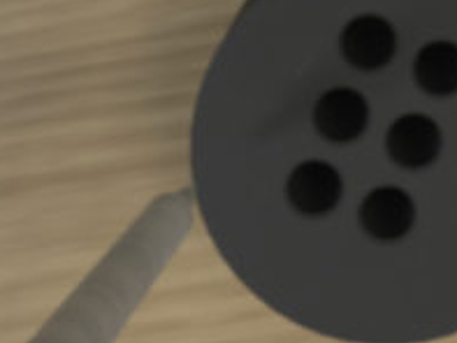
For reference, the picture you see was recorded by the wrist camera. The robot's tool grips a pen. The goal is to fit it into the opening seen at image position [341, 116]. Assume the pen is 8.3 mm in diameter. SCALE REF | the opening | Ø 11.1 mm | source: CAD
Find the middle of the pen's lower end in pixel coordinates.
(194, 185)

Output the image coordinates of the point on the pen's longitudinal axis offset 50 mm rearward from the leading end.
(84, 326)

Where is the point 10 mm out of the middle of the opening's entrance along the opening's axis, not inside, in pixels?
(341, 135)

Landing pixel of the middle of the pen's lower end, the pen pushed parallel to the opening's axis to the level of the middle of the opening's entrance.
(204, 160)

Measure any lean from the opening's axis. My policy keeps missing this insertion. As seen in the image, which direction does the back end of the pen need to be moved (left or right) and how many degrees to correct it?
Right, 6 degrees

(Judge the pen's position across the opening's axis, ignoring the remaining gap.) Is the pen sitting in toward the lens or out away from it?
out

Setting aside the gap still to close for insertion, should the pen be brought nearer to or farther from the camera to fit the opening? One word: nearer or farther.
nearer

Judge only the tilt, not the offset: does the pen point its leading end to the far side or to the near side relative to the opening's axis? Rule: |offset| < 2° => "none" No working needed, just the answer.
far side

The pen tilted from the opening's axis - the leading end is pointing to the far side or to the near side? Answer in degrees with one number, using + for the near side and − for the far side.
-4
